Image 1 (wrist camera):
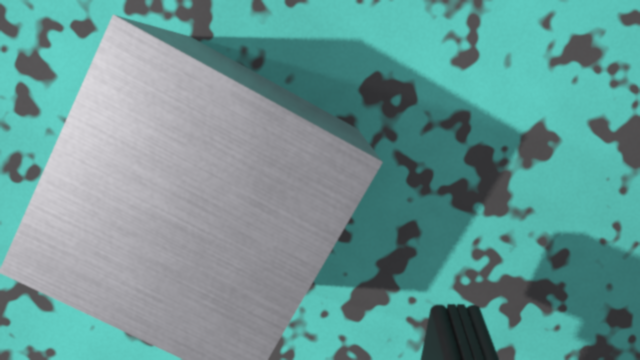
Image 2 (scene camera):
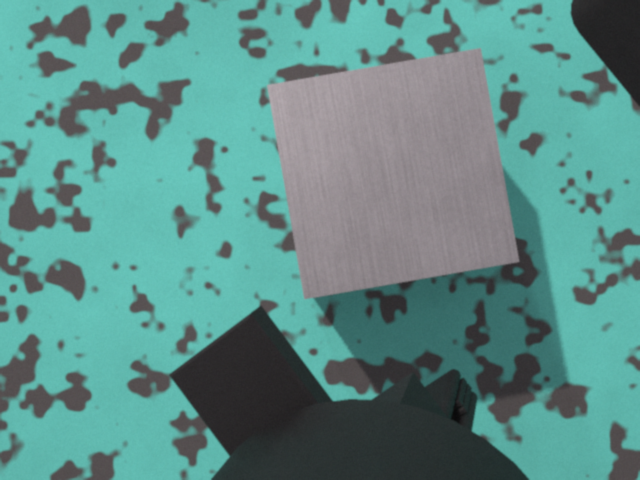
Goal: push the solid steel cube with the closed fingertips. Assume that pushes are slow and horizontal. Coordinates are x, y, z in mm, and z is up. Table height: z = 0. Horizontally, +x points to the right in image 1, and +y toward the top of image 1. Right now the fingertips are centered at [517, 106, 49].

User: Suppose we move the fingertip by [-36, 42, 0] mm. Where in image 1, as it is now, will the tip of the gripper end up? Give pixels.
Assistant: [268, 141]

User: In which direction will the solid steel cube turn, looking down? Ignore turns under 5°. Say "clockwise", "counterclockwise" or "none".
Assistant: counterclockwise
